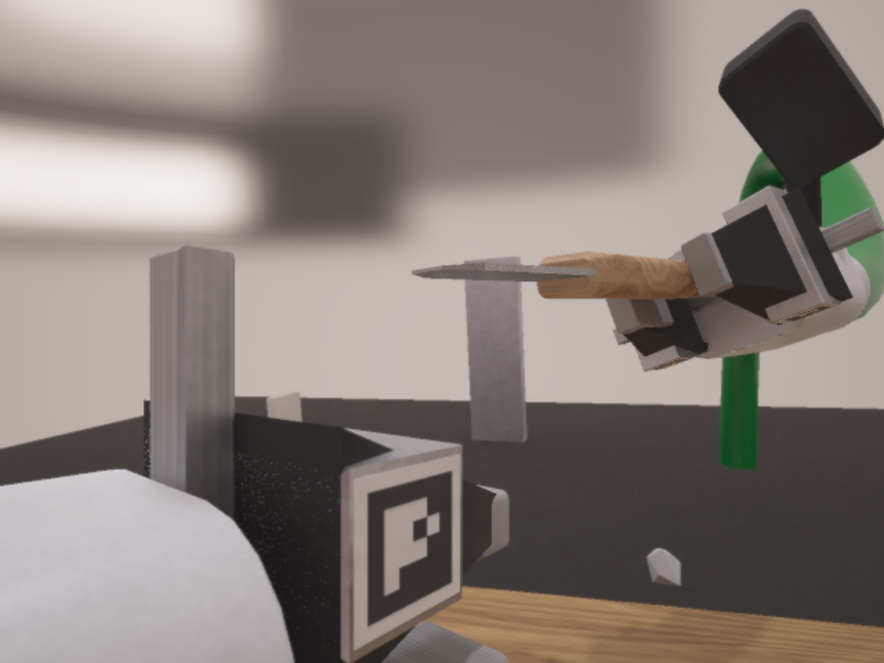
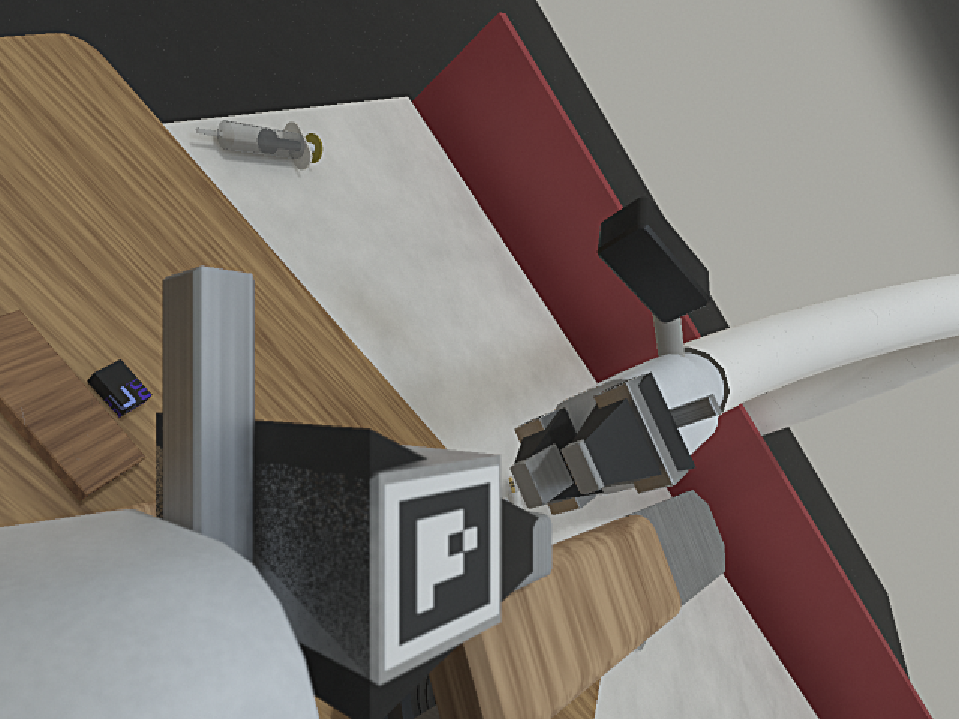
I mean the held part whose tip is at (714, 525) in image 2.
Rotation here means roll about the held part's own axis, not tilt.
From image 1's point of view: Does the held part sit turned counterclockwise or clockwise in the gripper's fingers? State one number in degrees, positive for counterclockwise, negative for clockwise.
-22.4
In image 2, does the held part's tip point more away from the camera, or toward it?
Away
